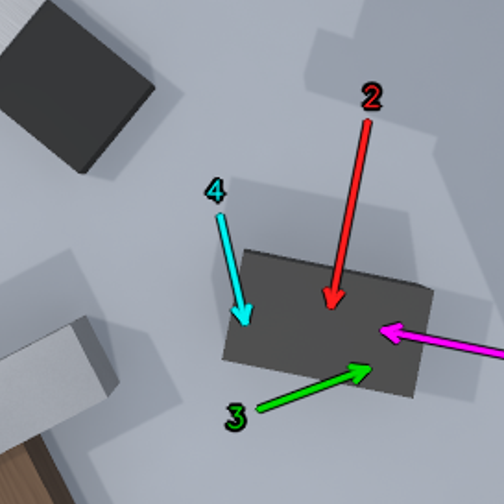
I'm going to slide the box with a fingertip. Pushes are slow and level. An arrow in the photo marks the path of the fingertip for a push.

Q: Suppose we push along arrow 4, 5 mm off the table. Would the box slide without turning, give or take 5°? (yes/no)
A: no
